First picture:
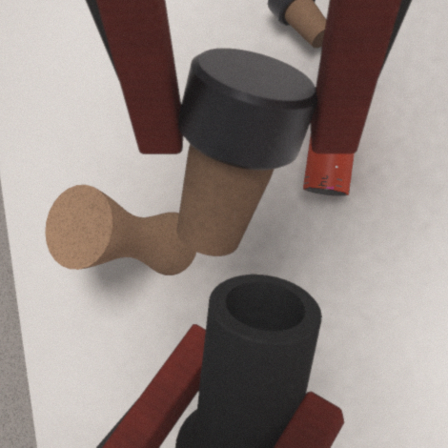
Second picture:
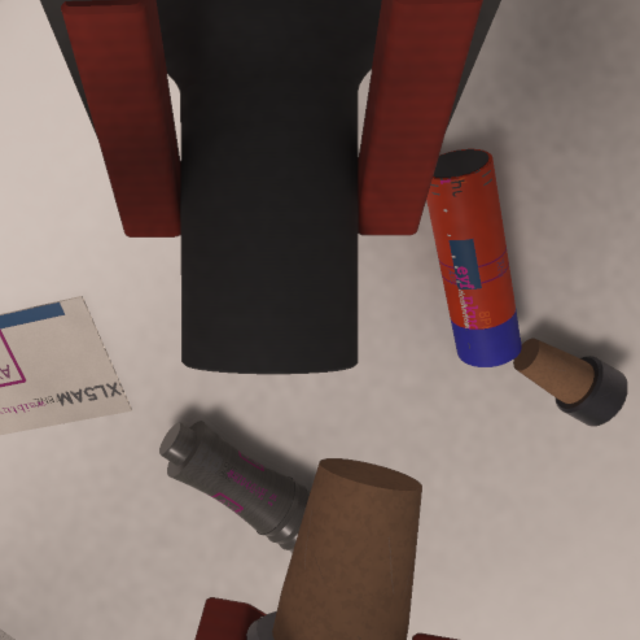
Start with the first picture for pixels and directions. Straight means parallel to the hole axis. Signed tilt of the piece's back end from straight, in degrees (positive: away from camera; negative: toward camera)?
-6°
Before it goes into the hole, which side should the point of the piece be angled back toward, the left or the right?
It should be angled back toward the right.
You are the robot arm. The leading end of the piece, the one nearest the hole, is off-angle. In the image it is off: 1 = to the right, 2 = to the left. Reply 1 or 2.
2
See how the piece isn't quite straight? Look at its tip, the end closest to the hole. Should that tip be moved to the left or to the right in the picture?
Right
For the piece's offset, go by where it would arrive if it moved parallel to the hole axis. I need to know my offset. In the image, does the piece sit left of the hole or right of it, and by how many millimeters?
Left of it, 12.8 mm
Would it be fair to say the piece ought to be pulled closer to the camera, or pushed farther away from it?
pulled
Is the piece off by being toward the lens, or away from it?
Away from the lens, 2.3 mm.
